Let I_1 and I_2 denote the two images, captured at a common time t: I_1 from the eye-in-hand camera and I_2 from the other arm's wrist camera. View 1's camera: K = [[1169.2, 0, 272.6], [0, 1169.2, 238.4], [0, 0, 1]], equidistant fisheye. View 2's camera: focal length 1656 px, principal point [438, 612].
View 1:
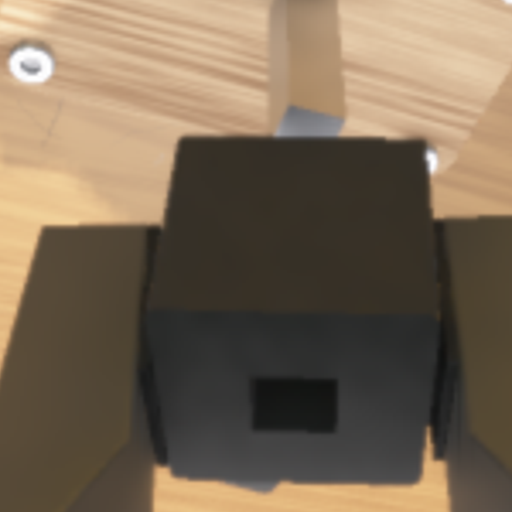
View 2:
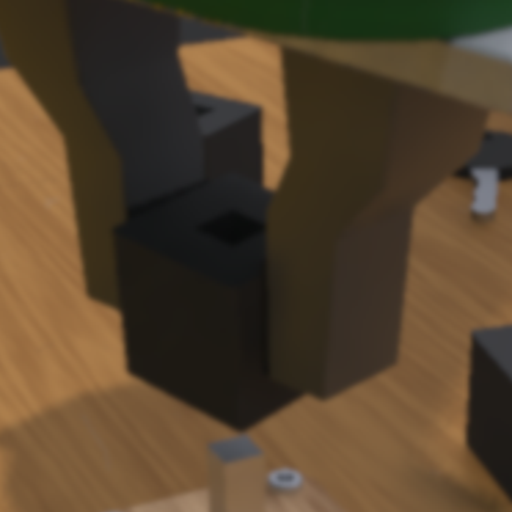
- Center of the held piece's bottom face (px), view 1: [303, 227]
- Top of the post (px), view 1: [307, 133]
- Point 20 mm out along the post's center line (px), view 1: [312, 282]
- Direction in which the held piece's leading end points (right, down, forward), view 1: [0.05, -0.68, 0.73]
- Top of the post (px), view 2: [235, 449]
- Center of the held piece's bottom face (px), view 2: [240, 370]
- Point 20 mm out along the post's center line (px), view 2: [230, 320]
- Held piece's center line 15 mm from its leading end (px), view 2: [235, 273]
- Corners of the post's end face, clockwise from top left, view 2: [206, 444], [246, 434], [264, 454], [224, 464]
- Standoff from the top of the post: 12 mm
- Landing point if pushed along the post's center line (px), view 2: [242, 448]
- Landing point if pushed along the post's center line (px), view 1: [300, 139]
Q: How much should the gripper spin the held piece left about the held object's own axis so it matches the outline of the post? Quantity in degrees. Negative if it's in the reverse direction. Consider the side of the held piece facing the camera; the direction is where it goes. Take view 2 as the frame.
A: 21
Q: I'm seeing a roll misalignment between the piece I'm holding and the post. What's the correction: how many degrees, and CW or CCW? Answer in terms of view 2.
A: 21° CW
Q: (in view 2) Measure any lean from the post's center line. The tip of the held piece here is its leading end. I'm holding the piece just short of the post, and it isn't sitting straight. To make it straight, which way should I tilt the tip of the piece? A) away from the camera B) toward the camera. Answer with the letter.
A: B
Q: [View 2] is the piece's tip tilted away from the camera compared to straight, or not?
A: yes
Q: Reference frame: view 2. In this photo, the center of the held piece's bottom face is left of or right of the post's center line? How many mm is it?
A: 1 mm right
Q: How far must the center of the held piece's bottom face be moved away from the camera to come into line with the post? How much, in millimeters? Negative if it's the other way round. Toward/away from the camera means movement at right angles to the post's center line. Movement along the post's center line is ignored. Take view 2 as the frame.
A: 0
